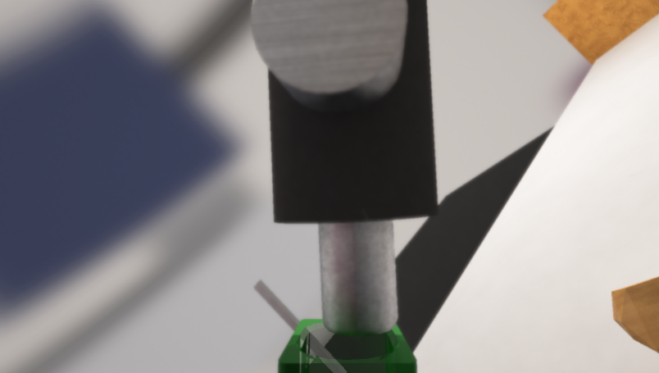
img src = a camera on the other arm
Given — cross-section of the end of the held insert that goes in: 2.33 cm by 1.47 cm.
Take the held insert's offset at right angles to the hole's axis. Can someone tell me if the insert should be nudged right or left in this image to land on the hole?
It should be nudged left.

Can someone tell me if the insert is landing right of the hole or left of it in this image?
It's landing right of it.

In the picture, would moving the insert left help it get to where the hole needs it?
Yes

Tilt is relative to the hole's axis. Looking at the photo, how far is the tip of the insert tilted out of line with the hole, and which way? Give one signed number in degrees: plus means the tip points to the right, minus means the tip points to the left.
3°

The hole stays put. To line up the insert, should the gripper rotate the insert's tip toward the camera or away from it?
Rotate the tip 5° toward the camera.
